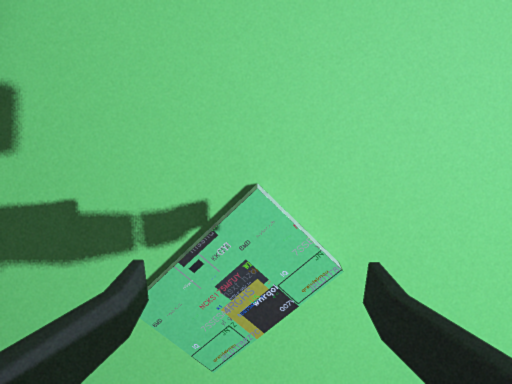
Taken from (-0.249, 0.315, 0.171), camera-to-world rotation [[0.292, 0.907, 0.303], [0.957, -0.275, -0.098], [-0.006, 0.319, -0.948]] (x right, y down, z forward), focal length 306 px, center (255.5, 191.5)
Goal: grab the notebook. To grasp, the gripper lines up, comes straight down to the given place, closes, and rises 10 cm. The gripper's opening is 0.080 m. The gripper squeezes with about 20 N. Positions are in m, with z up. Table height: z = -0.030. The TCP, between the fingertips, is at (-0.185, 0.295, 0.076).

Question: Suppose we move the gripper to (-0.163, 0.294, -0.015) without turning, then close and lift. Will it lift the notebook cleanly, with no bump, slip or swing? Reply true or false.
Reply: false

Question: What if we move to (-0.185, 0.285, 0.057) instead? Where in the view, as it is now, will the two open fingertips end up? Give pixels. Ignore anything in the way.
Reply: (139, 260) and (327, 262)

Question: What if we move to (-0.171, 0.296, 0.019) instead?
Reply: (193, 240) and (337, 241)
